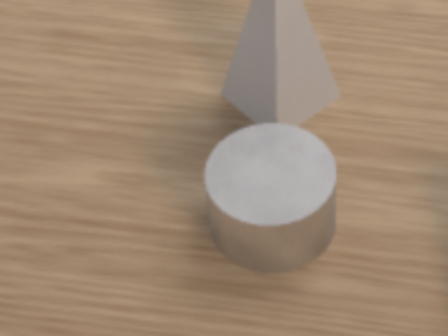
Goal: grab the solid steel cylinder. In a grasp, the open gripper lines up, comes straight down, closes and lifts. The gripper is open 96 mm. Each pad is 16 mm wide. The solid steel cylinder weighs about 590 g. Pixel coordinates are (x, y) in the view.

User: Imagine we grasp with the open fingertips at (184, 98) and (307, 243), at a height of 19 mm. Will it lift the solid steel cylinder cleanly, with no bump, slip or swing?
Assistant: Yes.
